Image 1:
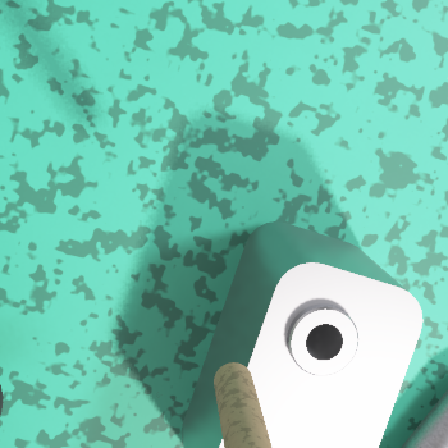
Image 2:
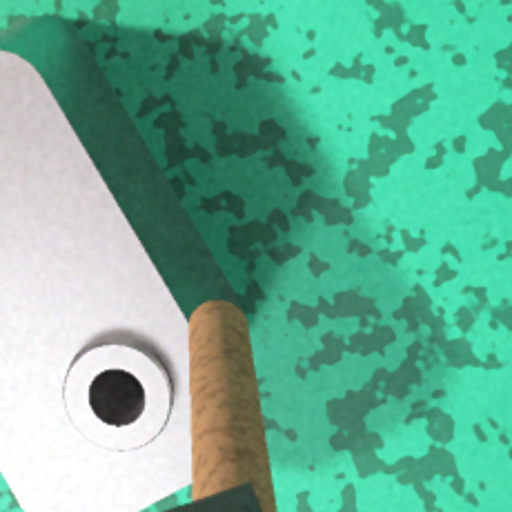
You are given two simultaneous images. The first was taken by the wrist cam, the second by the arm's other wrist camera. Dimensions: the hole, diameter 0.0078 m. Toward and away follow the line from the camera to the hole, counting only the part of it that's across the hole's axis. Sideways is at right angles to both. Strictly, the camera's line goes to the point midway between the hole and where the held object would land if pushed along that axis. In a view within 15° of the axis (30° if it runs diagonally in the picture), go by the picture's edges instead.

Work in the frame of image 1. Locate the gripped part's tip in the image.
[233, 381]
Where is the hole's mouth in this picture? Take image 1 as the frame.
[324, 342]
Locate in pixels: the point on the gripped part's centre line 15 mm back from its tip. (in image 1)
[241, 418]
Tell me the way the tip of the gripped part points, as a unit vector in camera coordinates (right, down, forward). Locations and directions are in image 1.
[-0.04, -0.06, 1.00]
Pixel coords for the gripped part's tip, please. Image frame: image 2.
[218, 330]
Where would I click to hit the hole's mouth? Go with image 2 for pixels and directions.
[116, 397]
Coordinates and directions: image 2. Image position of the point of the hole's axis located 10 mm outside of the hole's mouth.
[105, 433]
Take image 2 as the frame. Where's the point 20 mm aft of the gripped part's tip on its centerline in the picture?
[225, 403]
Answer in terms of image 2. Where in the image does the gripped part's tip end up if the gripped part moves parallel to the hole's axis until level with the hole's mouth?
[225, 280]
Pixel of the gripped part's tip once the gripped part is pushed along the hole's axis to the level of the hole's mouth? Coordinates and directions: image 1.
[219, 344]
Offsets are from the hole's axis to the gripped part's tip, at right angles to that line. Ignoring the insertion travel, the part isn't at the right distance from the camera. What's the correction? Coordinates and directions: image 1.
Move it farther from the camera.
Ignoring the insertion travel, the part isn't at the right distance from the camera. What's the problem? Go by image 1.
It's too close to the camera.
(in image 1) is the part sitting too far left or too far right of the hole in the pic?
too far left
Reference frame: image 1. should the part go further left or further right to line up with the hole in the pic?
further right
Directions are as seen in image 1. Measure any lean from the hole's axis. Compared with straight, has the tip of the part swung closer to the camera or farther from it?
farther
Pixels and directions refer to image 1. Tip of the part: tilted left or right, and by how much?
Right by 2.5°
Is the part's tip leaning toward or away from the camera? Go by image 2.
It's leaning away from the camera.
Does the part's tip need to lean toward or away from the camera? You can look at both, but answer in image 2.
It needs to lean toward the camera.
